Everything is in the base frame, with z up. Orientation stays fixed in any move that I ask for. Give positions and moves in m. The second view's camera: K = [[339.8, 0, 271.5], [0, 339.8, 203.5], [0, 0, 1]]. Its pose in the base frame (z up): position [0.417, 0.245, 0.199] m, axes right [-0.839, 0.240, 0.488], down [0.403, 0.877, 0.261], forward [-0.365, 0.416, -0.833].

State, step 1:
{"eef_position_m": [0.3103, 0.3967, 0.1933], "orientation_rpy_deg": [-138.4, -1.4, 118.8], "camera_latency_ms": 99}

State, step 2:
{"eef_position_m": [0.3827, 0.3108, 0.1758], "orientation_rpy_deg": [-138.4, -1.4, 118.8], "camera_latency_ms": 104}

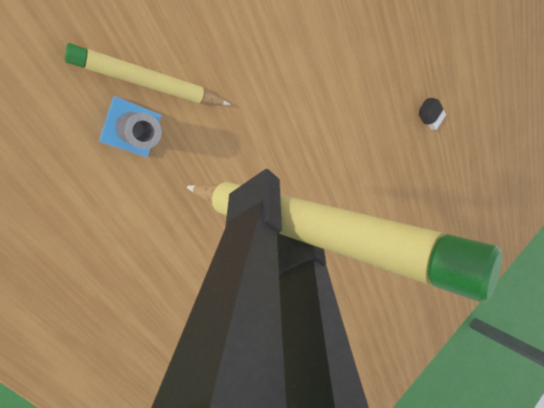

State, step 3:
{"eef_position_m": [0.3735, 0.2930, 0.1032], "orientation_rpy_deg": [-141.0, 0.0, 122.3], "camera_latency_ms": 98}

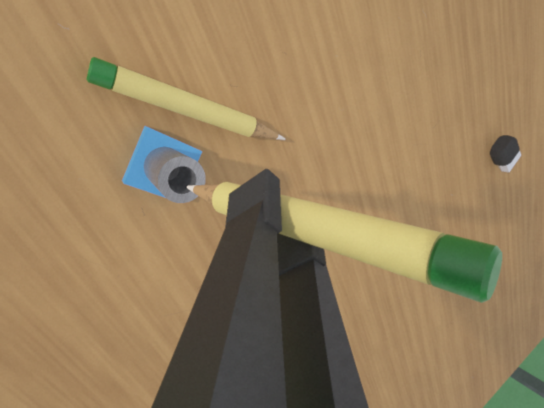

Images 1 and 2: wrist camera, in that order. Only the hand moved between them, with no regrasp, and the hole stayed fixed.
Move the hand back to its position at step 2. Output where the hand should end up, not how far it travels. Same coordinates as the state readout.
[0.3827, 0.3108, 0.1758]
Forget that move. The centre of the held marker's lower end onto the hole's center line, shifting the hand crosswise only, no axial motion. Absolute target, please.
[0.3727, 0.2925, 0.1032]
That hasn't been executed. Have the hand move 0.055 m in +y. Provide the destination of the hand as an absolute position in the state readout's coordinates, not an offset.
[0.3735, 0.3480, 0.1032]
